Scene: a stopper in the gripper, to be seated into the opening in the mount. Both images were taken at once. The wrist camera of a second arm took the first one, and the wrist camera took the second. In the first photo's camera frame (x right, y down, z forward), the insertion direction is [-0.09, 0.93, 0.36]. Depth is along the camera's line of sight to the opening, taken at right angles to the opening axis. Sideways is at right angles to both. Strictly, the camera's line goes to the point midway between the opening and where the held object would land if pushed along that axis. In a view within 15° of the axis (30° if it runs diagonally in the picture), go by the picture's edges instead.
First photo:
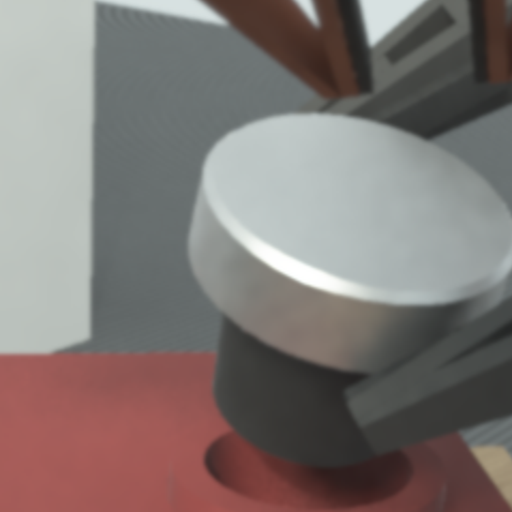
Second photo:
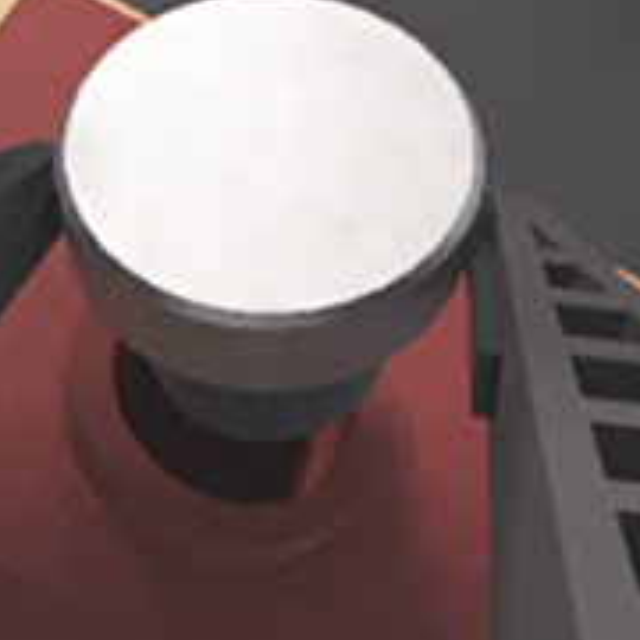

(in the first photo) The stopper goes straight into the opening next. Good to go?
No. Tilt the stopper's top 9.3° left and 17.6° away from the camera, pivoting on its bottom. Move the stopper 0.9 mm right. Then push it straight in.
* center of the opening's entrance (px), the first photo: (308, 462)
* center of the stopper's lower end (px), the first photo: (306, 400)
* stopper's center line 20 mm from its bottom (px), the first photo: (342, 278)
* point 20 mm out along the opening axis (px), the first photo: (319, 320)
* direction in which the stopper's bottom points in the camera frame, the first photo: [-0.25, 0.75, 0.61]
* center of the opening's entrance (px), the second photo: (238, 381)
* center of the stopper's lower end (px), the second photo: (269, 333)
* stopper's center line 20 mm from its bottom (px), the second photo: (270, 219)
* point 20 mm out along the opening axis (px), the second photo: (306, 287)
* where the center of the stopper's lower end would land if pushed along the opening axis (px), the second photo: (240, 374)
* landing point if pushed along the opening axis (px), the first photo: (302, 463)

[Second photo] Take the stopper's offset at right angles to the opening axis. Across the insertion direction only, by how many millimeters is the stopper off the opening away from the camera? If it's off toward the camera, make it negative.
+0.9 mm

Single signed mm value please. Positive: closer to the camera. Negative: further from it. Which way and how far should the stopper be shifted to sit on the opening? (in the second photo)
0.9
